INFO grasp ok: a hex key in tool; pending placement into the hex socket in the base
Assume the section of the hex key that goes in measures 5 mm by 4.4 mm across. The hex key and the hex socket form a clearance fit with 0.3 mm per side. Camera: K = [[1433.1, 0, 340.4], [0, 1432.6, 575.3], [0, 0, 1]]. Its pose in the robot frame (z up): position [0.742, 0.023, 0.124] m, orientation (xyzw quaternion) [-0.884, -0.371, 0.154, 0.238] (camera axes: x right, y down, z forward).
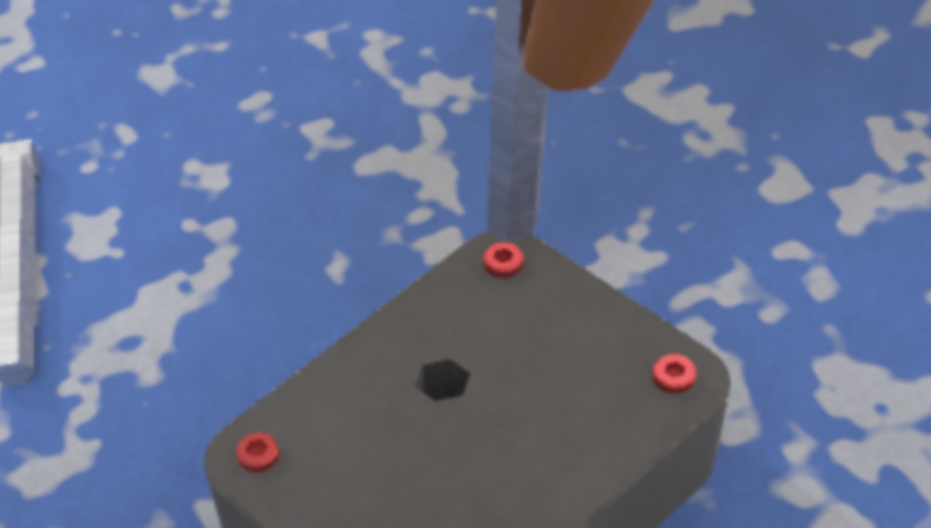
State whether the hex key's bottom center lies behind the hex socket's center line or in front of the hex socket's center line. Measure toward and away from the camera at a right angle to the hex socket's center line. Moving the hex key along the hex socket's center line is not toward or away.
Behind

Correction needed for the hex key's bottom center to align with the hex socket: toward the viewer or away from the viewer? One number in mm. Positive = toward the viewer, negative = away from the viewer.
6

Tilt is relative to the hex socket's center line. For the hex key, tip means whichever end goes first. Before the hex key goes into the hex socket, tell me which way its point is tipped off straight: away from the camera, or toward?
Away

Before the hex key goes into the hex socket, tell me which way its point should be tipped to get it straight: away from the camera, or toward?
Toward

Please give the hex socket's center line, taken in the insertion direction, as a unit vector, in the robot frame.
[0.00, 0.00, -1.00]

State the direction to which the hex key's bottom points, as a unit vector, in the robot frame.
[-0.05, 0.00, -1.00]

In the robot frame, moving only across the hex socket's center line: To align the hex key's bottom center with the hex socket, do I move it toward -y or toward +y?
-y

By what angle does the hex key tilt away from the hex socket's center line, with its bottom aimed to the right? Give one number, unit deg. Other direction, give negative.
-2

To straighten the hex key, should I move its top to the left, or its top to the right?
Top to the left
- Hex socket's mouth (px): (442,380)
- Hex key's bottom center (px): (512,225)
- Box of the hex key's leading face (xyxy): [487, 207, 537, 244]
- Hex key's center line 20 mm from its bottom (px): (523,49)
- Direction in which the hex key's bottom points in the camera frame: [0.06, 0.51, 0.86]
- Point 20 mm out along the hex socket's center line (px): (434,233)
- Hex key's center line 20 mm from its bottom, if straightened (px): (513,44)
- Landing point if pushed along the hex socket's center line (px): (511,331)
